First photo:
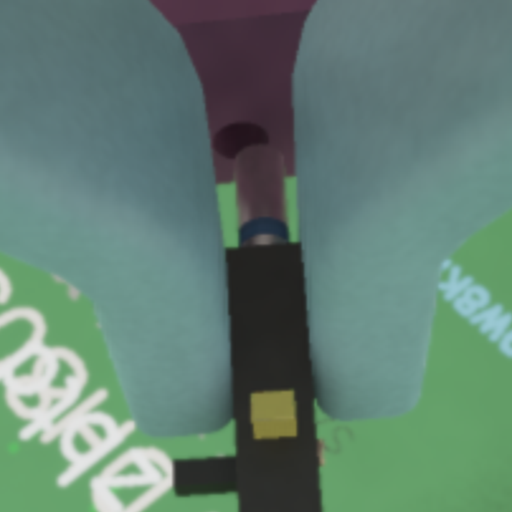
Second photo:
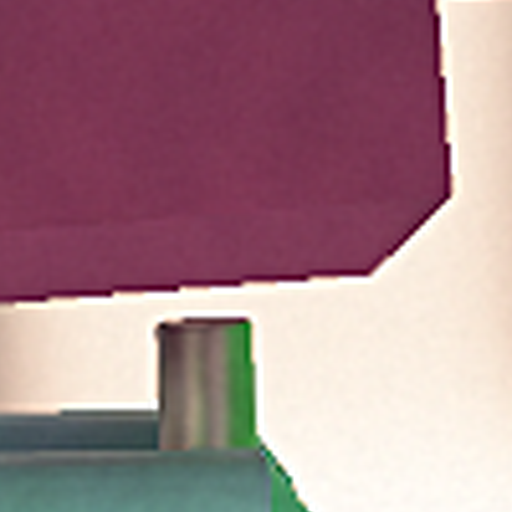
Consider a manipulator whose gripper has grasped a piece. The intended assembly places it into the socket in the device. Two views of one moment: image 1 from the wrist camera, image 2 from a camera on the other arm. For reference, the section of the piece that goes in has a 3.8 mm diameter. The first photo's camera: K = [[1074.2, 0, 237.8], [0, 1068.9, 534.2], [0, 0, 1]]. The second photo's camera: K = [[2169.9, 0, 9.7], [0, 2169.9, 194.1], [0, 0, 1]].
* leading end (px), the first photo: (258, 160)
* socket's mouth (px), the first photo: (240, 141)
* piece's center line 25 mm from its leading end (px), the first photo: (277, 457)
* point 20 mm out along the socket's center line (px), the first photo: (260, 373)
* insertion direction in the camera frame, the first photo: [-0.07, -0.95, 0.32]
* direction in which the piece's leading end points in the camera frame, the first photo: [-0.04, -0.94, 0.35]
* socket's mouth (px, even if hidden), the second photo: (201, 267)
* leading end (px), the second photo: (203, 321)
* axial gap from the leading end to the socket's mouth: 0.0021 m
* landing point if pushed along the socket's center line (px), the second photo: (199, 269)
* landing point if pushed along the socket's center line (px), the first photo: (256, 138)
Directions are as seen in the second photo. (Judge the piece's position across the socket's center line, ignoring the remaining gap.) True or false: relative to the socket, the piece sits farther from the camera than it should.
False
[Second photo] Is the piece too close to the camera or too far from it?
Too close
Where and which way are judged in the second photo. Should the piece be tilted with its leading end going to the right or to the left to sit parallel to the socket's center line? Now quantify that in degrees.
left, 2 degrees
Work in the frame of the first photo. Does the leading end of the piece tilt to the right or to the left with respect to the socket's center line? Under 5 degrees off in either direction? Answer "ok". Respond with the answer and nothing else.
ok
